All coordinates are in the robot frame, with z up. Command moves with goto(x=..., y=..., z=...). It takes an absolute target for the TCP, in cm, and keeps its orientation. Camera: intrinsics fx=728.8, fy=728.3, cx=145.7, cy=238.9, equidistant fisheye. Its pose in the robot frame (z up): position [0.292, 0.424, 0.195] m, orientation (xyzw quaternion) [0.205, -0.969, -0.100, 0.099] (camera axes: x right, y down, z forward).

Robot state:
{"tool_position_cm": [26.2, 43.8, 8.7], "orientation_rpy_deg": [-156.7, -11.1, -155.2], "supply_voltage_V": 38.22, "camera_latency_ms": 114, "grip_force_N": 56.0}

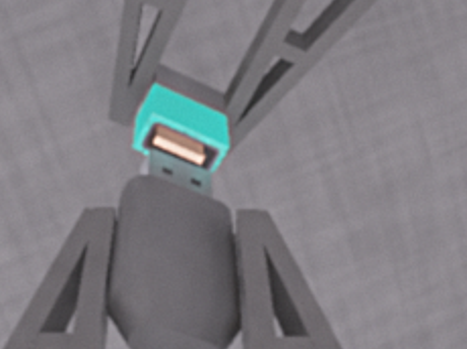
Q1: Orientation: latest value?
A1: [-156.7, -11.1, -155.2]

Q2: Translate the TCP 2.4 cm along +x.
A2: goto(x=28.6, y=43.8, z=8.7)
